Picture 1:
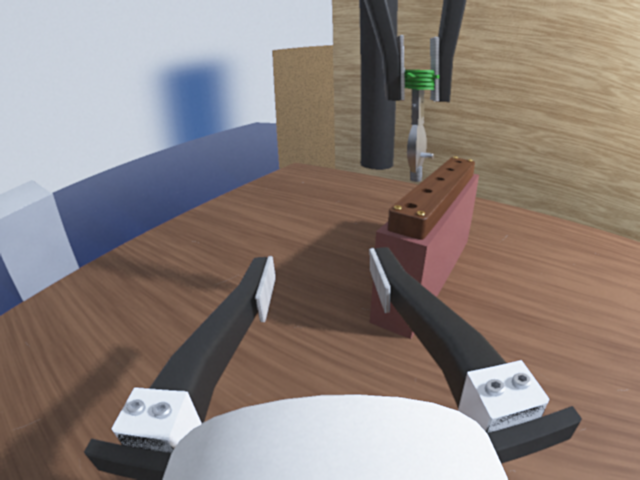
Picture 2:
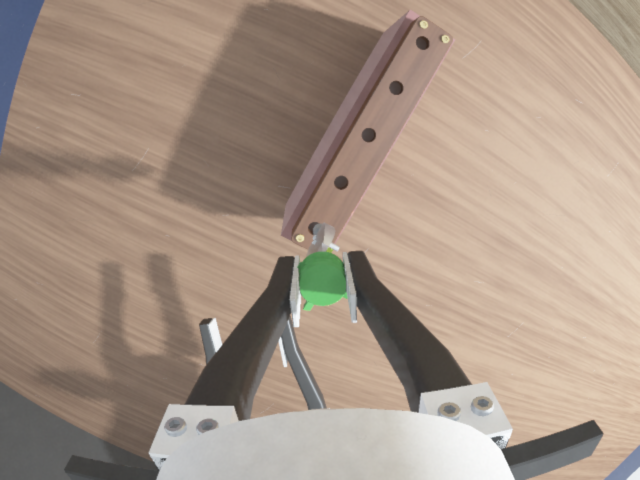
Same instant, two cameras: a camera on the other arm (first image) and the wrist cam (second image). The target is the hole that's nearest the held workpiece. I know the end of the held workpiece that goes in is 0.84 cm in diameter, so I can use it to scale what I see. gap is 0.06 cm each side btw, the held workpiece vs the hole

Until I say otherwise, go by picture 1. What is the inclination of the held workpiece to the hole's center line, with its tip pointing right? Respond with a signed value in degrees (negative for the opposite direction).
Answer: 2
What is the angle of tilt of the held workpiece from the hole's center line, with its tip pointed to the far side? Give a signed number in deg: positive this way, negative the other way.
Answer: 0
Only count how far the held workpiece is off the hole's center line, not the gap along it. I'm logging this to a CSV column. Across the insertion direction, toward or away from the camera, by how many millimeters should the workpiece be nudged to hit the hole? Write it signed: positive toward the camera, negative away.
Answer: 5.7
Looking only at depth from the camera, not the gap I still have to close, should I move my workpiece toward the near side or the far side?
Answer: Toward the near side.
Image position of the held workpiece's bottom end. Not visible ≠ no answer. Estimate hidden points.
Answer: [415, 180]
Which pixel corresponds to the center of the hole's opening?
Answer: [410, 205]
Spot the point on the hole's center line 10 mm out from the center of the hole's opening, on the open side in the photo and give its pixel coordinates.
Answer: [411, 192]
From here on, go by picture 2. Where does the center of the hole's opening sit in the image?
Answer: [314, 228]
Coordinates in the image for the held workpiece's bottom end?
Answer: [320, 229]
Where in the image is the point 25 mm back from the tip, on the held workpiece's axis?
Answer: [320, 243]
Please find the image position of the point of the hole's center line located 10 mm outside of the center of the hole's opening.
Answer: [315, 233]
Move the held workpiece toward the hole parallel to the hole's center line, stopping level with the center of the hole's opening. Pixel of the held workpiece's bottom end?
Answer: [319, 221]
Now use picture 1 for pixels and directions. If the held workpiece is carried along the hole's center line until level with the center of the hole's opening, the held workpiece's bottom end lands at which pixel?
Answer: [413, 202]
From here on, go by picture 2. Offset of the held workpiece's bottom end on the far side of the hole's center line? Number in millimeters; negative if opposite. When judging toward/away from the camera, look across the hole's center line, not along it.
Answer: -5.0
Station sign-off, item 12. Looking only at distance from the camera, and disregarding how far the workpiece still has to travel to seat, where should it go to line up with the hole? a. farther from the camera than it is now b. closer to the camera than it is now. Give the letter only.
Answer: a
